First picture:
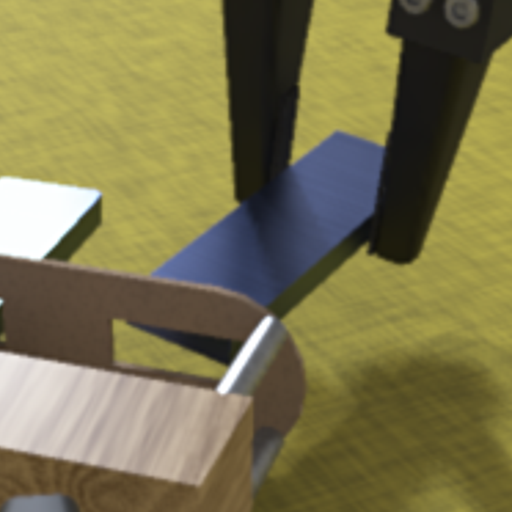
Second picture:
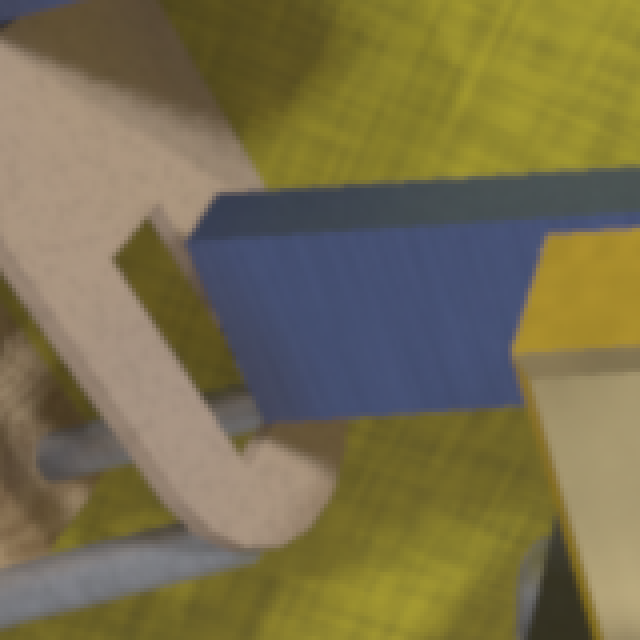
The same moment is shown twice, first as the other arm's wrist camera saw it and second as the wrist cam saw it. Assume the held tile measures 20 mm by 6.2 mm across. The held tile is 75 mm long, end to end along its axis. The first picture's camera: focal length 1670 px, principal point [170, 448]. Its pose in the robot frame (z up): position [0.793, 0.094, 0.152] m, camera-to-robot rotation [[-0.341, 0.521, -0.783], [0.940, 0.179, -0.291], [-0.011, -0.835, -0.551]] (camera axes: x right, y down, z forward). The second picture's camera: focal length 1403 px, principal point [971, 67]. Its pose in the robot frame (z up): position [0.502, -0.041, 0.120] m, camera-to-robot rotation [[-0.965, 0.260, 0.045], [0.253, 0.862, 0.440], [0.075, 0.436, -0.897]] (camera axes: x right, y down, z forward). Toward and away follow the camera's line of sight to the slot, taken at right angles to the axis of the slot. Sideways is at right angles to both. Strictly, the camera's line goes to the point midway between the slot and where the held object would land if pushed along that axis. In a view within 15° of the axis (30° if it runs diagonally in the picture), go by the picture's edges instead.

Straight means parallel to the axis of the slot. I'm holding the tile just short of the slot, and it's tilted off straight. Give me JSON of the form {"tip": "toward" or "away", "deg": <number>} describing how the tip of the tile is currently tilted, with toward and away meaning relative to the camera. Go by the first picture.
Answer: {"tip": "away", "deg": 7}

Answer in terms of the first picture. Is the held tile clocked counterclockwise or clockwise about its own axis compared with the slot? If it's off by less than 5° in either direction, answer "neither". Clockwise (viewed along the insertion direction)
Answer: Counterclockwise

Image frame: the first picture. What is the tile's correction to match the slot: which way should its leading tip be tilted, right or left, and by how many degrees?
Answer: Right, 10 degrees

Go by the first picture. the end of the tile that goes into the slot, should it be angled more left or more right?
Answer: right

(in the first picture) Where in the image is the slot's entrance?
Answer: [178, 348]

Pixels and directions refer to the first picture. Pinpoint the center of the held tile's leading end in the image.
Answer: [176, 330]

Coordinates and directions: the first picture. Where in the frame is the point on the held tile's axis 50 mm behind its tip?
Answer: [321, 209]

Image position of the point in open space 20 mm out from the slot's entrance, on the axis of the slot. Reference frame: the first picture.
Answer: [218, 292]

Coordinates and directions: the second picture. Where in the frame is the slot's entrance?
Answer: [204, 336]

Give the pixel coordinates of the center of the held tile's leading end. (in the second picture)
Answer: [238, 311]

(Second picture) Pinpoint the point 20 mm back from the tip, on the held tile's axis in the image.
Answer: [480, 295]

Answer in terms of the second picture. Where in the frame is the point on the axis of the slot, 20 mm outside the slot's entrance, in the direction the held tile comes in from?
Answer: [428, 276]

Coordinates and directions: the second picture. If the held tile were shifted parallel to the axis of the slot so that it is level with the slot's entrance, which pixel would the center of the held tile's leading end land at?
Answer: [188, 324]

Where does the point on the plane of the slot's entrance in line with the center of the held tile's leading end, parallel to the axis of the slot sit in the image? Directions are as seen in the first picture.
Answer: [167, 342]
